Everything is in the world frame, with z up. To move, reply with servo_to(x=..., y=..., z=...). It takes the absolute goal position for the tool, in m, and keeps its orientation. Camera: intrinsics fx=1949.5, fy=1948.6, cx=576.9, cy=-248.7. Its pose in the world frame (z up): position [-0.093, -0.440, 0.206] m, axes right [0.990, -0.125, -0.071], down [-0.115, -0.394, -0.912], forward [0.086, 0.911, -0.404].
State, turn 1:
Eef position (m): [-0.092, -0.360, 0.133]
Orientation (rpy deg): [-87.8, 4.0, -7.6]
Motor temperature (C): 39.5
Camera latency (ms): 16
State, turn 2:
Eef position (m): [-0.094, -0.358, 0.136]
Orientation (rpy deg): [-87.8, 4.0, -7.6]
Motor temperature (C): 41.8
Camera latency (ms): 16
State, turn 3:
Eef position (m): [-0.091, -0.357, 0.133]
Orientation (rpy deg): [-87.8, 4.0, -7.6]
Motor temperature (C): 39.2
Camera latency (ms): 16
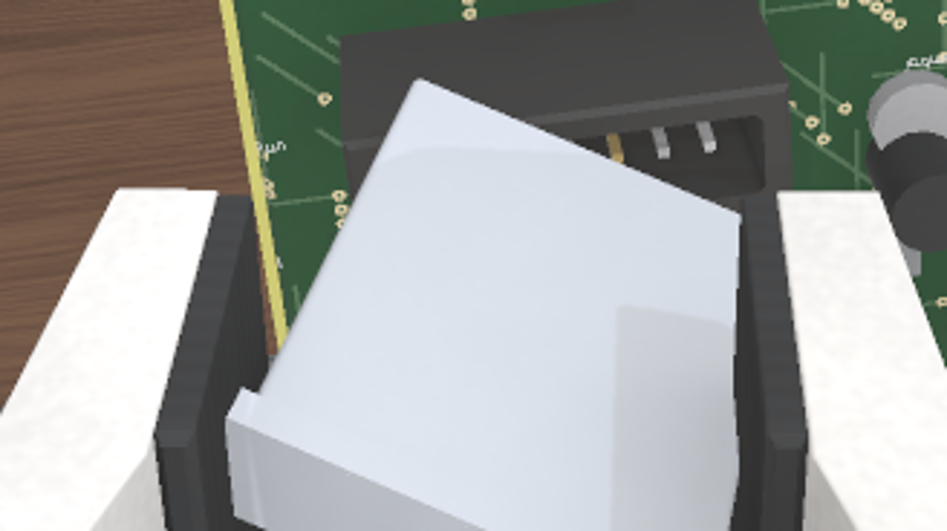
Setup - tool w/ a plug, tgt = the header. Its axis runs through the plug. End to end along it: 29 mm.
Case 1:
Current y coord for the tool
-0.357
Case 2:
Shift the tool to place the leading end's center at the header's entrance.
servo_to(x=-0.091, y=-0.353, z=0.131)
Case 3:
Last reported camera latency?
16 ms
